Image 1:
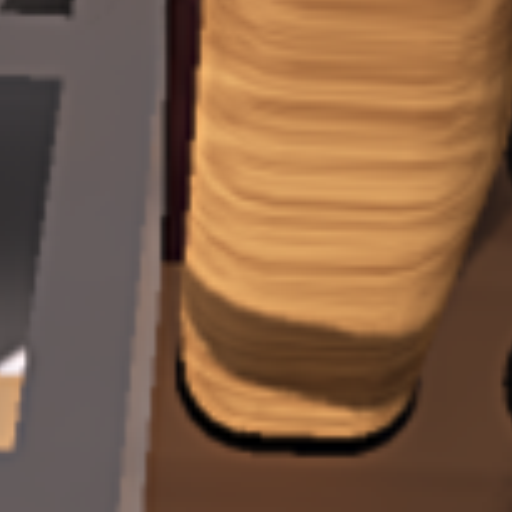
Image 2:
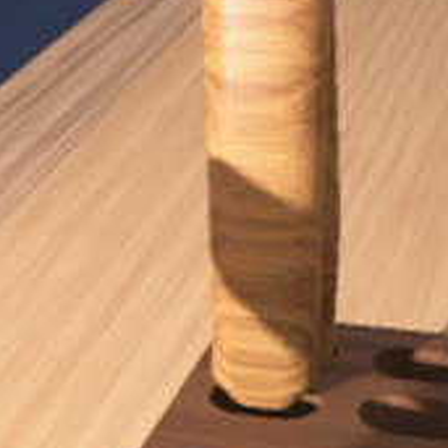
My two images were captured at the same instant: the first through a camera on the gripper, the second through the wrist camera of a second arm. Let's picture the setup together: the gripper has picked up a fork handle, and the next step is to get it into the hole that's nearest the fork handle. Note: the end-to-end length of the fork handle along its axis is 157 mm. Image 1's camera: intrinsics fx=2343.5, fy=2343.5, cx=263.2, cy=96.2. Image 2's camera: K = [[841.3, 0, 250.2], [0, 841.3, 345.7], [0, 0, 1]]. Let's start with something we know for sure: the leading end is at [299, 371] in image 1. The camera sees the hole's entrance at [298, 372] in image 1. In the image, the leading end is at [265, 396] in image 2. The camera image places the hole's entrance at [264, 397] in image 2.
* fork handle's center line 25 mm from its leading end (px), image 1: [313, 282]
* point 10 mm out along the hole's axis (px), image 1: [304, 339]
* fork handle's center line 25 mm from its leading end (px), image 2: [265, 248]
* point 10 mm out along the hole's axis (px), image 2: [265, 341]
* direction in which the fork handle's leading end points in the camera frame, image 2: [0.00, 0.90, 0.44]
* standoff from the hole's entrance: 0.2 mm
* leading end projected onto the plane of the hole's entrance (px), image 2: [265, 397]
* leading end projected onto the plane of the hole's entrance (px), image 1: [299, 371]
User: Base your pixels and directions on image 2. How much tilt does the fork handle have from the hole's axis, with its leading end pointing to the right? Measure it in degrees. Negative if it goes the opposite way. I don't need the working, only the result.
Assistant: 0
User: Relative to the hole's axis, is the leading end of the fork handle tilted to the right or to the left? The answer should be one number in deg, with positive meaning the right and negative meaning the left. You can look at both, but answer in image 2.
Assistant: 0
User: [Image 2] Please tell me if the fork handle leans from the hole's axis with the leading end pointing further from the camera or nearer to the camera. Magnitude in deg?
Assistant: 0 deg
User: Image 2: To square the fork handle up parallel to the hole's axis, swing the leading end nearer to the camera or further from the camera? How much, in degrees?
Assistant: 0 deg
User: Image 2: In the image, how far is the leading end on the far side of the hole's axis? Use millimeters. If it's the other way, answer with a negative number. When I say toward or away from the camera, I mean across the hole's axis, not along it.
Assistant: 0.0
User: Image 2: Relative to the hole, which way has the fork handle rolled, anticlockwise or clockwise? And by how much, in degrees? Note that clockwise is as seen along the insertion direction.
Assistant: 0 deg
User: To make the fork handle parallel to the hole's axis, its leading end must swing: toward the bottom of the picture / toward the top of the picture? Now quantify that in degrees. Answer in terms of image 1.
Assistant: 0 deg
